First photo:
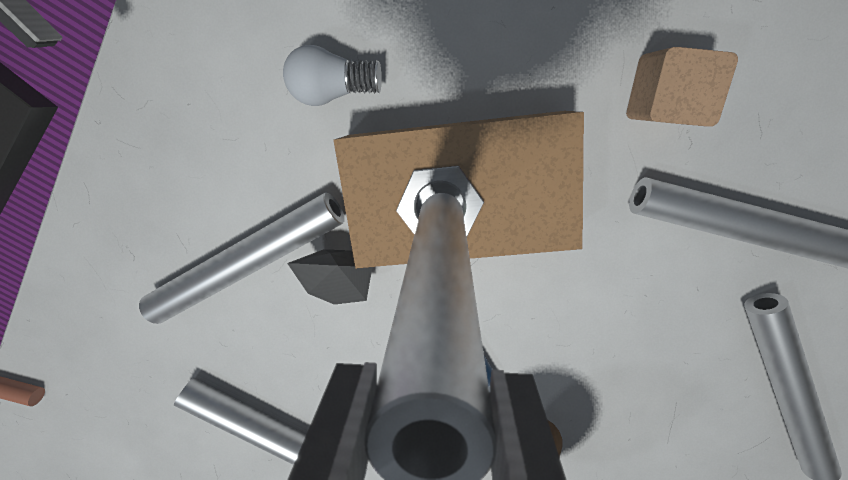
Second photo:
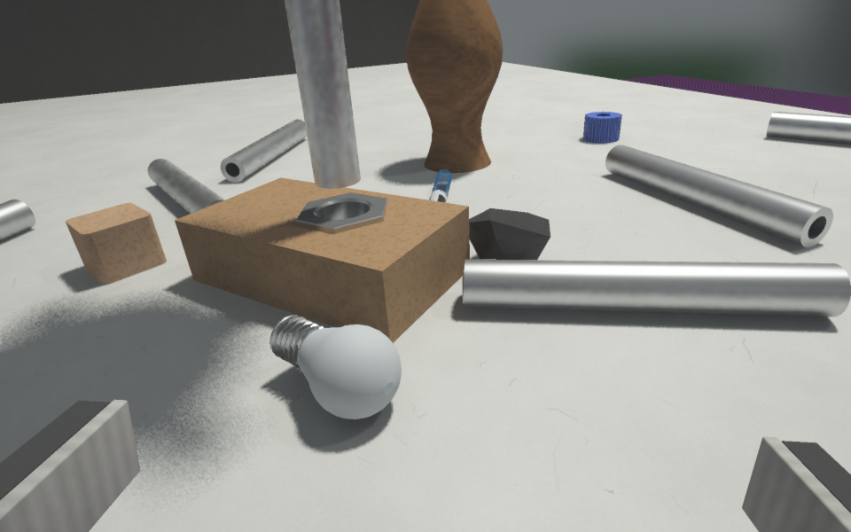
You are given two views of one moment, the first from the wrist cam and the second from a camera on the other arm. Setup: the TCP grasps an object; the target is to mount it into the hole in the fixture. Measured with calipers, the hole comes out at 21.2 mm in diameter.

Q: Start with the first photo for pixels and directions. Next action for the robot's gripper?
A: It's lined up and straight, so guide it straight in.
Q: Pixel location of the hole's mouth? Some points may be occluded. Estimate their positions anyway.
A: (439, 206)
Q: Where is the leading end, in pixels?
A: (441, 214)
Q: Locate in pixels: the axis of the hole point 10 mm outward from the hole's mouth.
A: (439, 212)
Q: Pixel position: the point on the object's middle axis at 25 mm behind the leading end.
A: (440, 232)
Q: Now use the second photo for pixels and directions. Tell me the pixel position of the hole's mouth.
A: (342, 208)
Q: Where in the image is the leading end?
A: (338, 181)
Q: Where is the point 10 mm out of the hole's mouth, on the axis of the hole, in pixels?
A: (339, 184)
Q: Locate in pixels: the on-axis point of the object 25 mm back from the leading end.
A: (328, 115)
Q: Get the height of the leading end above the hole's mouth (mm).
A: 11
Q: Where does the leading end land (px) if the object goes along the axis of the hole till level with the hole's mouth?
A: (341, 207)
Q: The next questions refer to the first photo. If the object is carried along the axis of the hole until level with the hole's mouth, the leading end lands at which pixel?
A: (441, 207)
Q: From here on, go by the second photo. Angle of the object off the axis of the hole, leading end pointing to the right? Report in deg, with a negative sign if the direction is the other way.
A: 0
